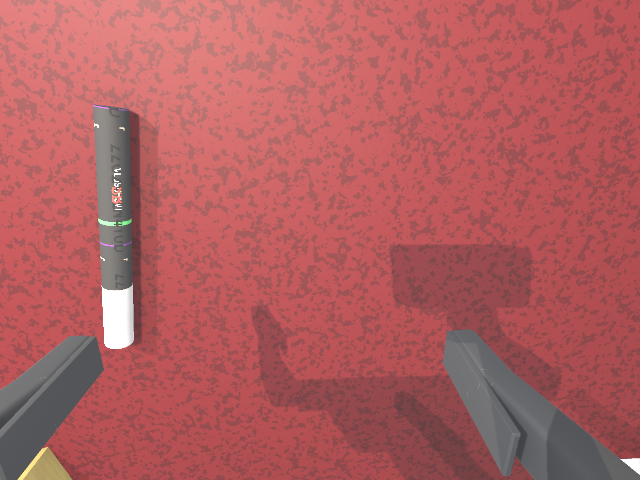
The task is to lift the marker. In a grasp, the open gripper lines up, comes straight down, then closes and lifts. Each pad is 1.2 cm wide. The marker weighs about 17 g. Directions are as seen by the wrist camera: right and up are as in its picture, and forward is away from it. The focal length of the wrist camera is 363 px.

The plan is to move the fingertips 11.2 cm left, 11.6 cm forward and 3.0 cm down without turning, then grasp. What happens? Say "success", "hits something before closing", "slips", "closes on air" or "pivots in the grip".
slips

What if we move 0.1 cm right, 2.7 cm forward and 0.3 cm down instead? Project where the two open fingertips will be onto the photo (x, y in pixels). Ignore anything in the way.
[148, 337] and [420, 332]

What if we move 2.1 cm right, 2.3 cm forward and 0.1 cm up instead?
[200, 328] and [480, 324]

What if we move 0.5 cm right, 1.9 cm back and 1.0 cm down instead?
[73, 419] and [491, 409]

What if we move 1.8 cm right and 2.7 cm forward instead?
[194, 329] and [466, 325]
